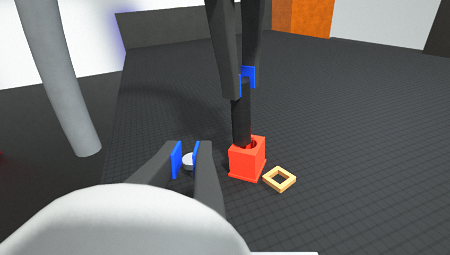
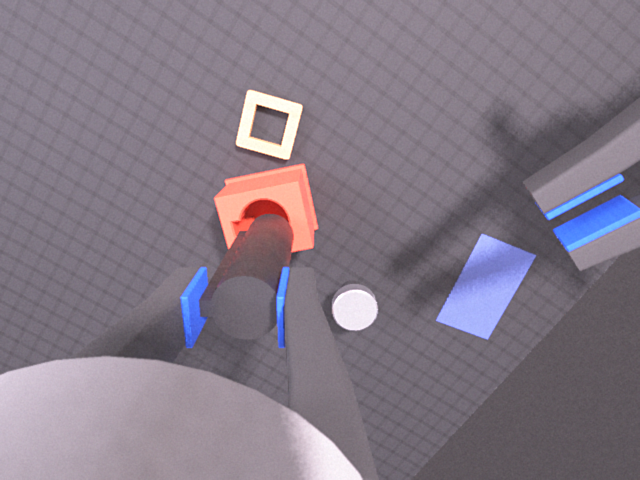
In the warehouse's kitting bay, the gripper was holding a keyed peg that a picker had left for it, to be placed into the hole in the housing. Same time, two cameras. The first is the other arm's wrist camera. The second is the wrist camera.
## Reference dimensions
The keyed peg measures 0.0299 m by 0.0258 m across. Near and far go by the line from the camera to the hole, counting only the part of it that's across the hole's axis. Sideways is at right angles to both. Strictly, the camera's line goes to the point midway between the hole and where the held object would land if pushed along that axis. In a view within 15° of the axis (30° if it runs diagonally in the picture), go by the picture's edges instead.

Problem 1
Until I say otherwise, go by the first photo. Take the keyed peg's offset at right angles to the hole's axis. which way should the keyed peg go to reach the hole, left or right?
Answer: right
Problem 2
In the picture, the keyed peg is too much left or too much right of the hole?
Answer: Too much left
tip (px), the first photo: [242, 141]
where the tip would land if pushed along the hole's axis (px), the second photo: [271, 234]
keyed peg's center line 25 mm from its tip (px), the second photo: [265, 251]
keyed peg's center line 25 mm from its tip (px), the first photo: [241, 125]
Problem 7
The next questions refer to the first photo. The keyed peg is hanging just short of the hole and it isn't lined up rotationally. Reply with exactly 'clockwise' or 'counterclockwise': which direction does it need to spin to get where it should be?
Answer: counterclockwise
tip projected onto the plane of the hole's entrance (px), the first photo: [242, 143]
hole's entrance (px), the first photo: [247, 143]
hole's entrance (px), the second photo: [264, 223]
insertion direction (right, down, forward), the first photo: [0.08, 0.86, 0.50]
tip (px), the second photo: [270, 236]
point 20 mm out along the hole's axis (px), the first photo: [246, 131]
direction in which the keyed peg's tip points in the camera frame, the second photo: [0.00, -0.31, 0.95]
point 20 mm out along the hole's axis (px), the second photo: [260, 234]
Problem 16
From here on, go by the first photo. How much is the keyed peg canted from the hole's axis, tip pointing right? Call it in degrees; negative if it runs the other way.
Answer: 0
